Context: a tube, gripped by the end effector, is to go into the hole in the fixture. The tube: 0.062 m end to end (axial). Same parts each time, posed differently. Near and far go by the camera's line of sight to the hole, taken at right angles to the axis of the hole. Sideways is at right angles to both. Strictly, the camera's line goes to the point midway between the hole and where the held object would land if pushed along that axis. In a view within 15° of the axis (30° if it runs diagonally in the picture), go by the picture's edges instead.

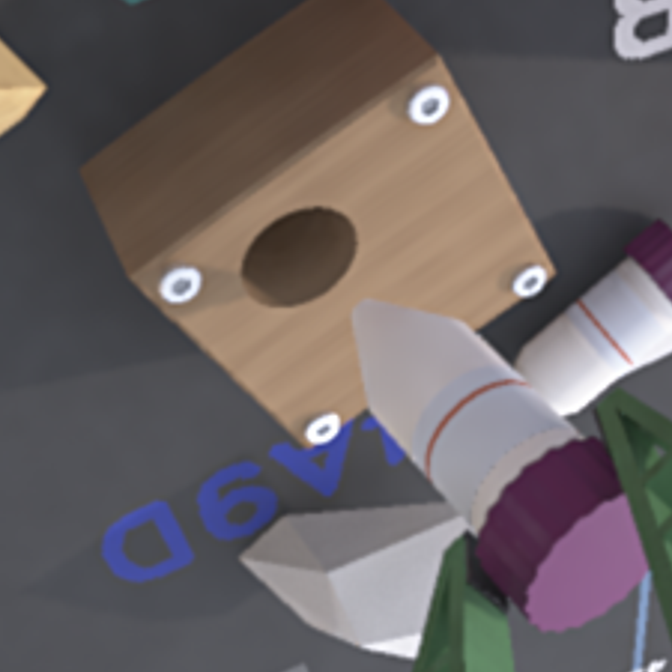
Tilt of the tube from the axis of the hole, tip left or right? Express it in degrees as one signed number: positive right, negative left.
-7
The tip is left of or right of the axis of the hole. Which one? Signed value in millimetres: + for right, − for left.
+4.0
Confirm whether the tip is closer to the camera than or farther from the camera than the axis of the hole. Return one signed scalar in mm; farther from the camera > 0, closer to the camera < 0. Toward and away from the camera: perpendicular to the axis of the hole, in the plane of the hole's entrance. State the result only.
+8.1
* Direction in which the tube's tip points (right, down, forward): [-0.53, -0.61, 0.60]

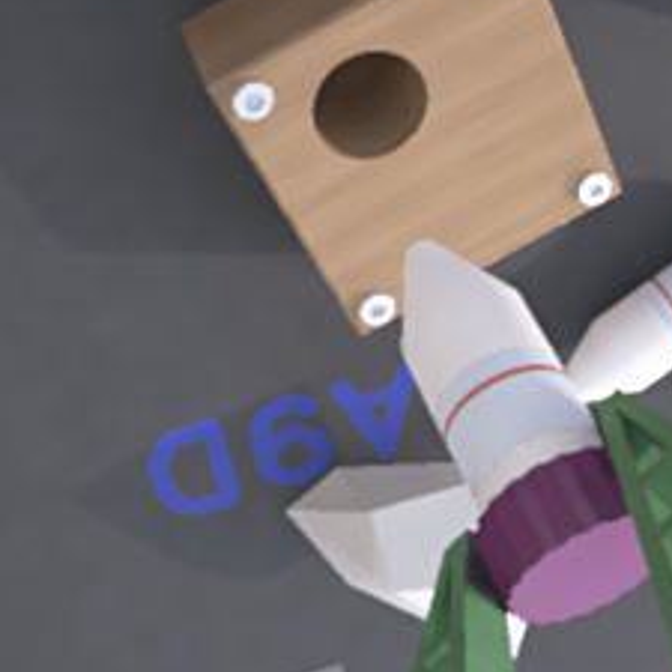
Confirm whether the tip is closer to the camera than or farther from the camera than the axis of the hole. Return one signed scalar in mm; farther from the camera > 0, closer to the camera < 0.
+12.3
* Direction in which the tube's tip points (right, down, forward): [-0.37, -0.77, 0.52]

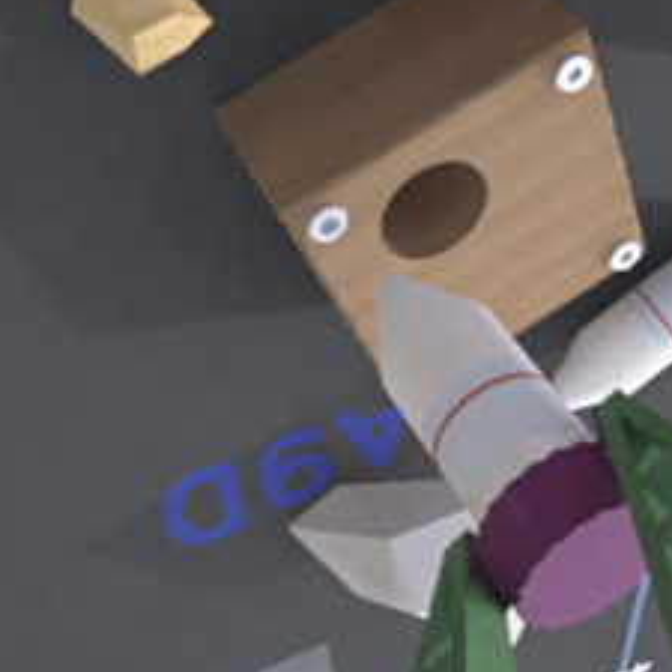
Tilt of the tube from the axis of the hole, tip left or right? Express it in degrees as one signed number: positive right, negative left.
-1
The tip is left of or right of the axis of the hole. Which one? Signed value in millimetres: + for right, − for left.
-13.4
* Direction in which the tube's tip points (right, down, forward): [-0.46, -0.68, 0.57]

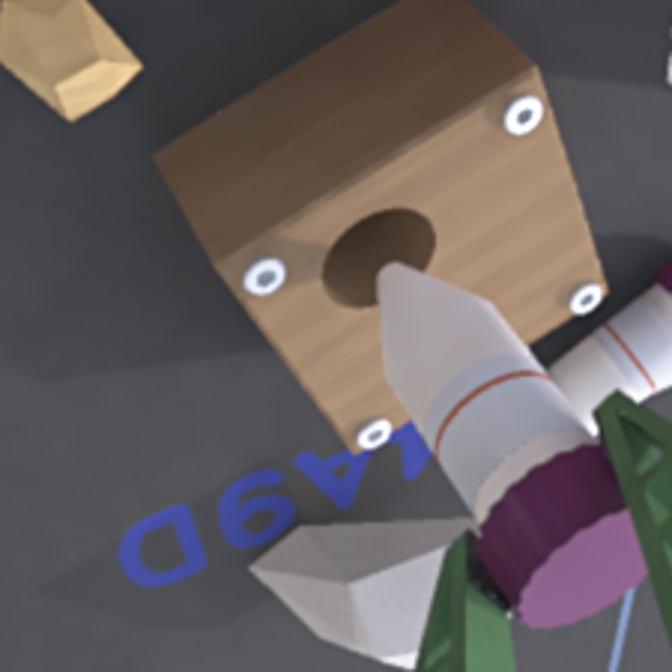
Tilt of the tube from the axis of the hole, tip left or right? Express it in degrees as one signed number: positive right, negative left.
0
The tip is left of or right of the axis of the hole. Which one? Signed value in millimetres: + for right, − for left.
0.0
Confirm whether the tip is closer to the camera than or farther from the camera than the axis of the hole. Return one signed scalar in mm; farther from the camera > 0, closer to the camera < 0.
0.0
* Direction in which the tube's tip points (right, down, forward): [-0.45, -0.71, 0.54]

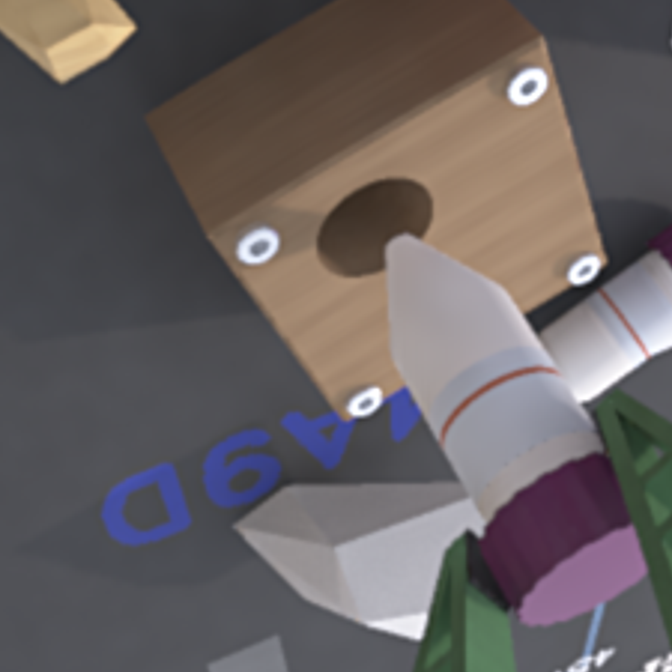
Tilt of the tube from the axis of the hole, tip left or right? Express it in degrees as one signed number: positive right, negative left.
+2
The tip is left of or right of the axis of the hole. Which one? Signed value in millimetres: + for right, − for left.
+1.6
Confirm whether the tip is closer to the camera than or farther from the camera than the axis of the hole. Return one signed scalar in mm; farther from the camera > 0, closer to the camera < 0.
+0.9
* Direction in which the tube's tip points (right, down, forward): [-0.43, -0.78, 0.45]

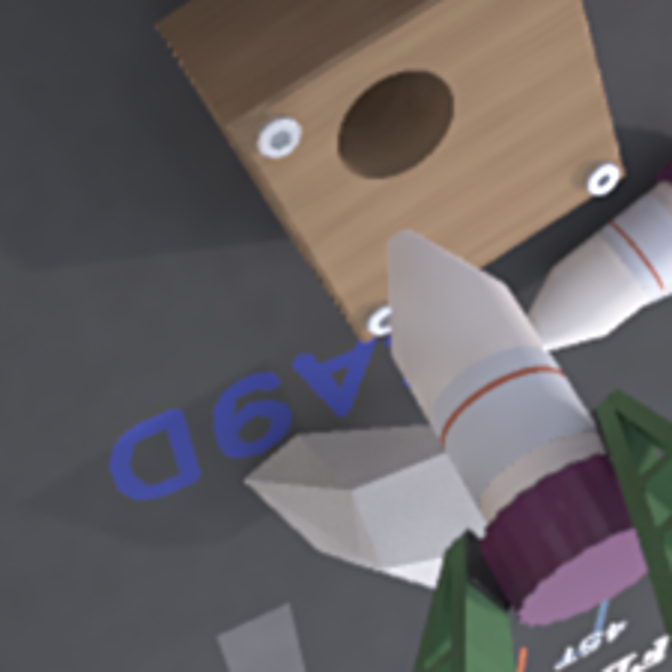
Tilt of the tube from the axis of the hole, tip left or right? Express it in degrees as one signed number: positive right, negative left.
+5
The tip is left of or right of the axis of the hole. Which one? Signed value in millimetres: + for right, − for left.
-10.9
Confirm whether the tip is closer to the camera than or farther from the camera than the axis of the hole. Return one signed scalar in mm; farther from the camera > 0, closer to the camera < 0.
+9.4
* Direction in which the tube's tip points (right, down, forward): [-0.43, -0.79, 0.43]
